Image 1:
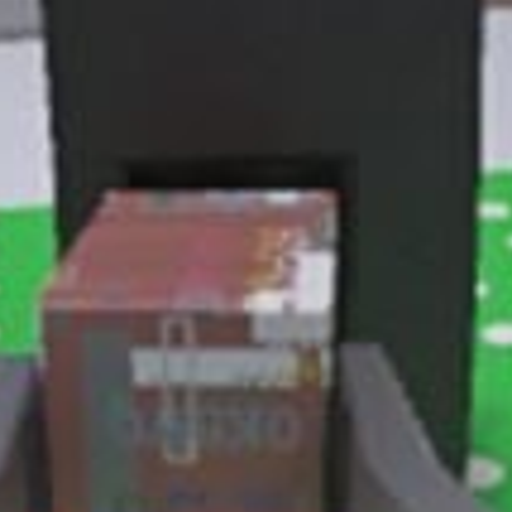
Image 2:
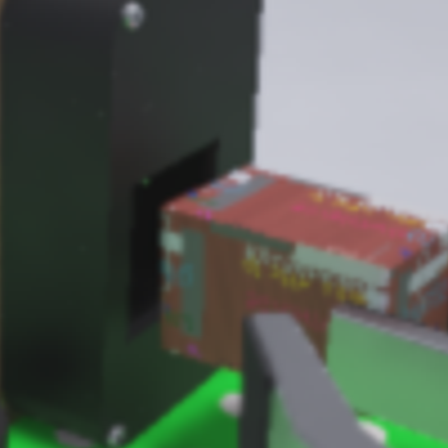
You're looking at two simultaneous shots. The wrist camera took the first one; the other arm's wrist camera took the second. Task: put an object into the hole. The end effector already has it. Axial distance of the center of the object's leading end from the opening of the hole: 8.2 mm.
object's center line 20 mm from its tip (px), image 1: [210, 348]
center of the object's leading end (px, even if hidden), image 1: [224, 298]
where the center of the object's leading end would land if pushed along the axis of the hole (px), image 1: [224, 278]
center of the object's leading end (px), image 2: [204, 254]
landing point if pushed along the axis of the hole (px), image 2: [169, 244]
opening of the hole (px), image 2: [174, 238]
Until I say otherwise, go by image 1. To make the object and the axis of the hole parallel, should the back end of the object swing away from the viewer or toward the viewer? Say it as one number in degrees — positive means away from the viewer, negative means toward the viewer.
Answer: 3
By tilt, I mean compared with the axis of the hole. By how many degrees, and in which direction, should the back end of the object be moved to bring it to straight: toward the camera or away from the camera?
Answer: 3°, away from the camera
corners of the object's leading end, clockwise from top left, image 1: [117, 196], [328, 196], [327, 398], [125, 394]
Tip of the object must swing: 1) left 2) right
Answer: 1
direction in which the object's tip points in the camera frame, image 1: [0.18, -0.33, 0.93]
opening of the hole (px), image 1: [237, 273]
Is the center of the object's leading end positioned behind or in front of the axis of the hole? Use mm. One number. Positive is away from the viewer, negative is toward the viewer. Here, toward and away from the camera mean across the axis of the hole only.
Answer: 0.6
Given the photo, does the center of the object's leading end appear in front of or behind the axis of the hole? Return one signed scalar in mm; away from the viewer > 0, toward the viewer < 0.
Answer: 0.6
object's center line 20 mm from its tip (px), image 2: [288, 278]
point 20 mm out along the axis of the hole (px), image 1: [239, 326]
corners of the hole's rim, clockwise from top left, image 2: [137, 192], [214, 148], [206, 279], [131, 331]
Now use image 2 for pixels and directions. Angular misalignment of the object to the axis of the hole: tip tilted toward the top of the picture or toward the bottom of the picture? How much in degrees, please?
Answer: 0 degrees
